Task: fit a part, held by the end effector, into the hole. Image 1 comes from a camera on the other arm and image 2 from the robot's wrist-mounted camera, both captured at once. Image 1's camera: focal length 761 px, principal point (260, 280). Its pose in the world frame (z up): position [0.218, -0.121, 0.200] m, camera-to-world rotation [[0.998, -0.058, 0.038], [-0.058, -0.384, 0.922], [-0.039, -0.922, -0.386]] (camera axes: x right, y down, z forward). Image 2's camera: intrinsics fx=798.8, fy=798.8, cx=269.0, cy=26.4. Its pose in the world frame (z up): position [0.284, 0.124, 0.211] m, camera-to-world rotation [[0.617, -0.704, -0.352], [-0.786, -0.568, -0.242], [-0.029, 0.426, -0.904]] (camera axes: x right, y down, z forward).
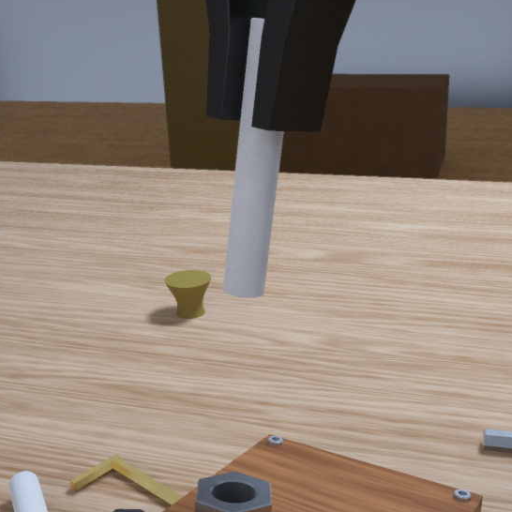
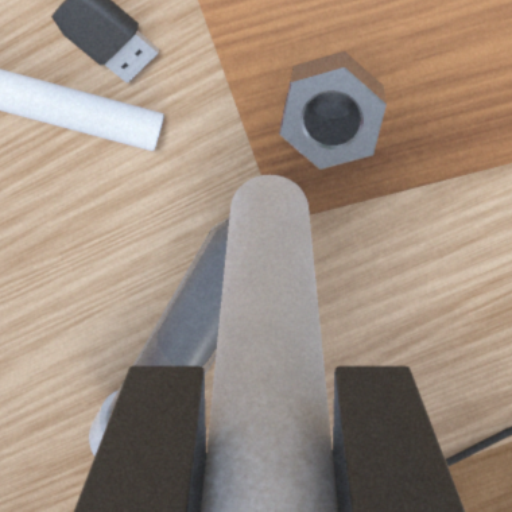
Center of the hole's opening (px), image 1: (234, 490)
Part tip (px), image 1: (243, 291)
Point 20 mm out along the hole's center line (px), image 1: (237, 426)
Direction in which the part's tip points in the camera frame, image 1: [-0.11, 0.95, 0.29]
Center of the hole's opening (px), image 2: (332, 120)
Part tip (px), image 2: (269, 210)
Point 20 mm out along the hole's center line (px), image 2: (330, 157)
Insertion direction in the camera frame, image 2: [0.09, -0.26, 0.96]
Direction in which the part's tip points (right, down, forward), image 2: [0.00, -0.26, 0.97]
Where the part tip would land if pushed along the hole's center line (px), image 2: (292, 87)
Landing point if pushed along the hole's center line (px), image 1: (234, 471)
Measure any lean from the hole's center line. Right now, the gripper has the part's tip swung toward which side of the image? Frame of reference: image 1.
Left
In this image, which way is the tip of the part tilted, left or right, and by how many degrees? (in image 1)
Left, 3 degrees
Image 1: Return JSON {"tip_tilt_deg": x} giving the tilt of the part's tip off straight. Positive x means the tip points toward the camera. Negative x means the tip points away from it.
{"tip_tilt_deg": -4}
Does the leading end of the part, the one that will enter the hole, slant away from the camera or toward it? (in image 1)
away
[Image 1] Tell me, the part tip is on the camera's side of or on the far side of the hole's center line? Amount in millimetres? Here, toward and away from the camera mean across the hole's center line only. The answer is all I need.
Far side, 11.5 mm
